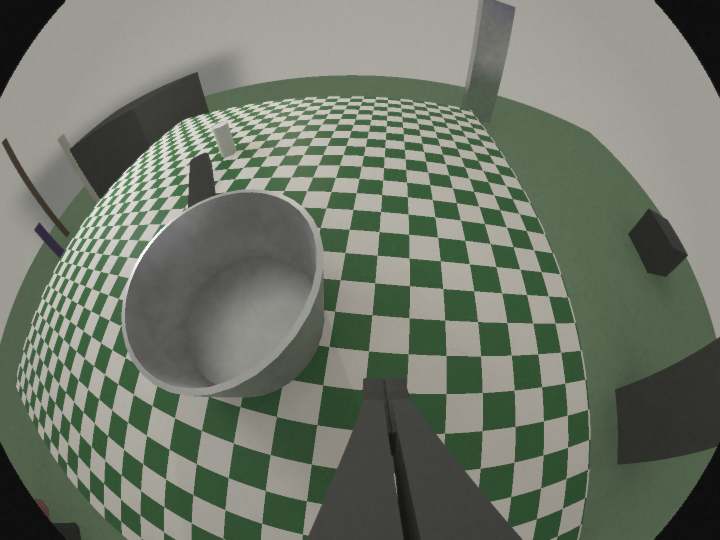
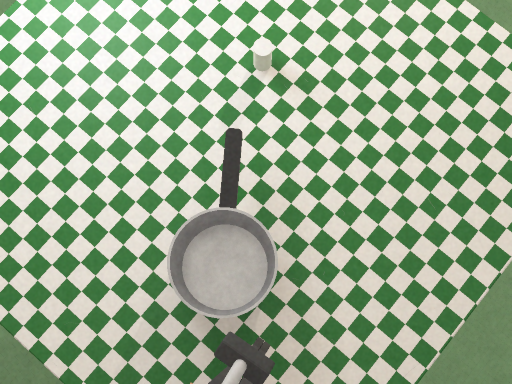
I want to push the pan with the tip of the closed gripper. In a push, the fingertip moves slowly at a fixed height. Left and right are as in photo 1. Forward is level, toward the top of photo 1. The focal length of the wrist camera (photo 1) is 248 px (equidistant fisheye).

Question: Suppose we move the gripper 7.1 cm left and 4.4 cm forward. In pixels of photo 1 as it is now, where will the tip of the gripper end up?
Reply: [252, 303]

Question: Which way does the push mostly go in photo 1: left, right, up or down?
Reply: left

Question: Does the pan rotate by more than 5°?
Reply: No.

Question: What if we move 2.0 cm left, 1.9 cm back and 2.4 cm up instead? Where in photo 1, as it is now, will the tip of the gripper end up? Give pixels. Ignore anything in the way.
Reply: [334, 431]

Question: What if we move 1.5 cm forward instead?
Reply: [382, 357]

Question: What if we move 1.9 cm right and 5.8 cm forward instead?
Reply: [412, 281]

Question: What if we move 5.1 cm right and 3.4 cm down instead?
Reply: [460, 389]

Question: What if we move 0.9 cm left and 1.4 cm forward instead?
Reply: [362, 360]

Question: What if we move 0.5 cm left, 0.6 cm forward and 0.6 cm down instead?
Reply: [370, 377]
